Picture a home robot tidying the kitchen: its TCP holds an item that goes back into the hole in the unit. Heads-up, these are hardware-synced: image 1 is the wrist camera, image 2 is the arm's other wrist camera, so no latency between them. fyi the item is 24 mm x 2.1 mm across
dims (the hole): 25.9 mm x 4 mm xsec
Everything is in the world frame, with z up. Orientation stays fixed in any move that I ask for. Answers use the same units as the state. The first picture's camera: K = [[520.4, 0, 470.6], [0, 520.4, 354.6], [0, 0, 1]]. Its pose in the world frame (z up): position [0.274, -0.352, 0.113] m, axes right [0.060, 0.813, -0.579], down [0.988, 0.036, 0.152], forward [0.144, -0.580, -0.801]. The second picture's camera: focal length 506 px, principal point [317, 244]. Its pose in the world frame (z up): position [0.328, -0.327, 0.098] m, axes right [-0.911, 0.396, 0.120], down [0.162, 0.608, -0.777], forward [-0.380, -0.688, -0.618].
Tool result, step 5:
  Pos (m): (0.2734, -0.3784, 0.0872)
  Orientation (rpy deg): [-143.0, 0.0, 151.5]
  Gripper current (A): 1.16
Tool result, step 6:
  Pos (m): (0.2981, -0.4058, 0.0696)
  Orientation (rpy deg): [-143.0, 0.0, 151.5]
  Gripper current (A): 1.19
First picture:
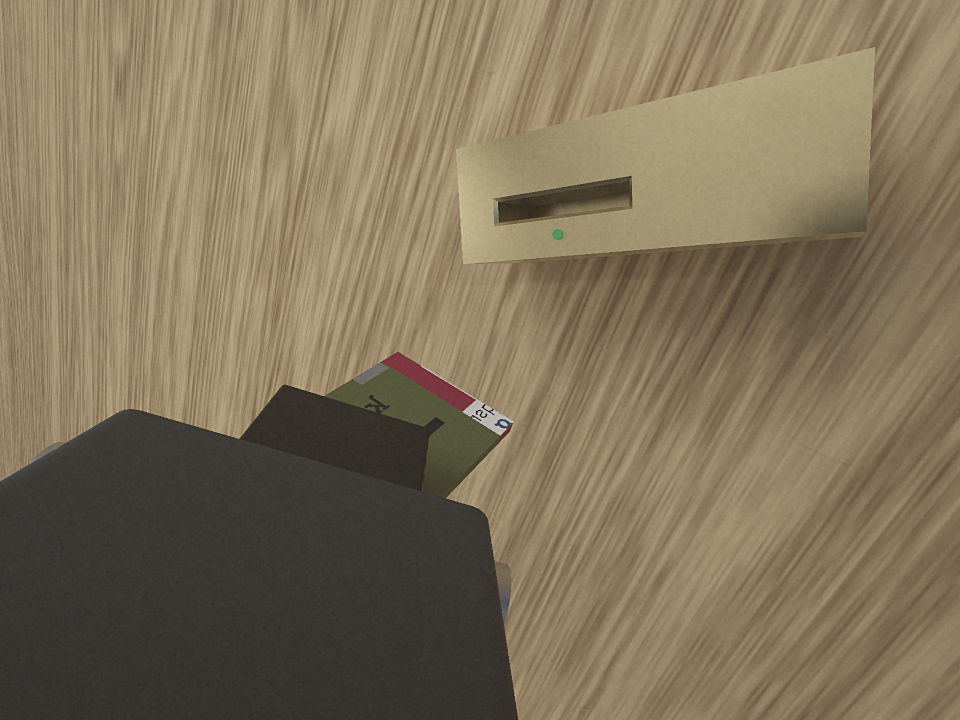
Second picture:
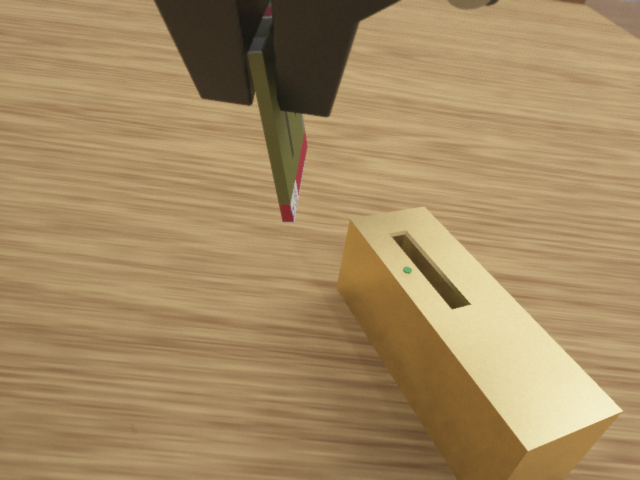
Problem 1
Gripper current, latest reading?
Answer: 1.19 A
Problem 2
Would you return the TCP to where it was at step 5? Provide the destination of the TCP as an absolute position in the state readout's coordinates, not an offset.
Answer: (0.2734, -0.3784, 0.0872)
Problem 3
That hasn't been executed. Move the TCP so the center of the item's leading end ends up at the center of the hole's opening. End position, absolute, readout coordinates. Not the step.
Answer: (0.2675, -0.3954, 0.0491)
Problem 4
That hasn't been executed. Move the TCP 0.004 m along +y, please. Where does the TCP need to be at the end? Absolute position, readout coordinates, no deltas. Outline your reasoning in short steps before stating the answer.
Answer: Now at (0.2981, -0.4058, 0.0696)
Move by (0.0000, 0.0040, 0.0000)
x: 0.2981 + 0.0000 = 0.2981
y: -0.4058 + 0.0040 = -0.4018
z: 0.0696 + 0.0000 = 0.0696
So: (0.2981, -0.4018, 0.0696)
